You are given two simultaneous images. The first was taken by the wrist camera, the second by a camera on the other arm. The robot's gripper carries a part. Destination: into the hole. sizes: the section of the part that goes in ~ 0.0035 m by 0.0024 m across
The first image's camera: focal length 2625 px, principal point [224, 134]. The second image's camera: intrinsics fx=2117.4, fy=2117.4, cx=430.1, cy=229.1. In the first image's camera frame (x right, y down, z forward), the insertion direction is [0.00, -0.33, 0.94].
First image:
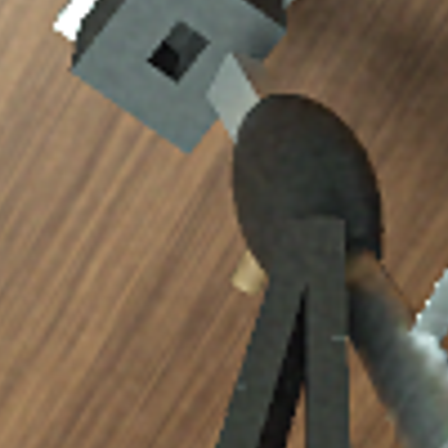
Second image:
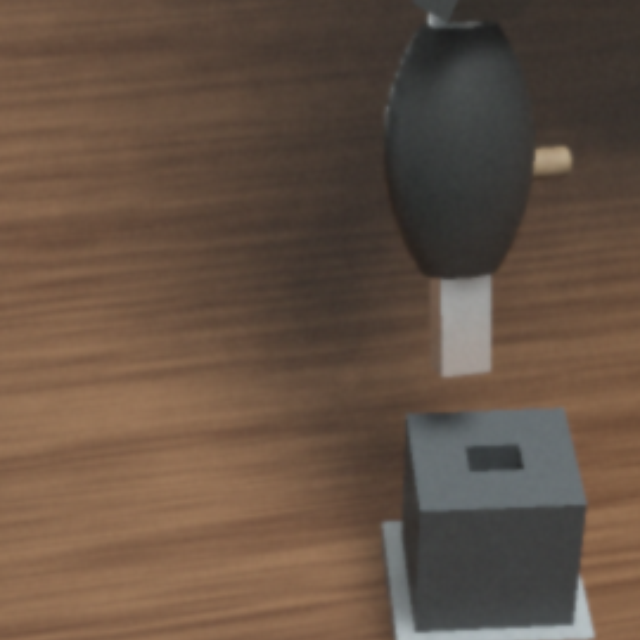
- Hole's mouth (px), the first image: [178, 51]
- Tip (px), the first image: [232, 76]
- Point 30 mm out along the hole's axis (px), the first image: [171, 212]
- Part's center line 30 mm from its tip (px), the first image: [386, 334]
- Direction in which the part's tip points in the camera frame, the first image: [-0.29, -0.50, 0.81]
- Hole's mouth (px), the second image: [494, 458]
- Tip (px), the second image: [460, 369]
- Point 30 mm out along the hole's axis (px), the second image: [522, 80]
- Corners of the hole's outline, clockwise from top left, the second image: [464, 446], [519, 444], [524, 469], [469, 471]
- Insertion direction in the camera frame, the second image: [-0.04, 0.82, 0.57]
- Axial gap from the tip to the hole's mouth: 5 mm
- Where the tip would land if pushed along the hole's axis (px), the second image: [457, 431]
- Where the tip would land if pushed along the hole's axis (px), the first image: [232, 50]
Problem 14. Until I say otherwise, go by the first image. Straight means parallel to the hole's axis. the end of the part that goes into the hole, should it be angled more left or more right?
right
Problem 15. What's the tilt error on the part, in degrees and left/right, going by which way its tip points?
17° left
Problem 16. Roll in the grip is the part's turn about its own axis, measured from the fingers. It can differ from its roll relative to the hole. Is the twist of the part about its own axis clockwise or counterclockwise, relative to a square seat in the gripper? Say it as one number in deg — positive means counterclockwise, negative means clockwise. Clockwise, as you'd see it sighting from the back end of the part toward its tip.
-26
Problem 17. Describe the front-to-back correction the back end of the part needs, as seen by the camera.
Leaning toward the camera
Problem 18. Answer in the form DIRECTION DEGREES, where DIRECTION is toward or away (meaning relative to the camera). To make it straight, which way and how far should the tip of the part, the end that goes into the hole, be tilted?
away 12
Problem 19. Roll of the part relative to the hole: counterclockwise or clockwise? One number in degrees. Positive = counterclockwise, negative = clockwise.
12
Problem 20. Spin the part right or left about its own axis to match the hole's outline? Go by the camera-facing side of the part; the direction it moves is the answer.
Right
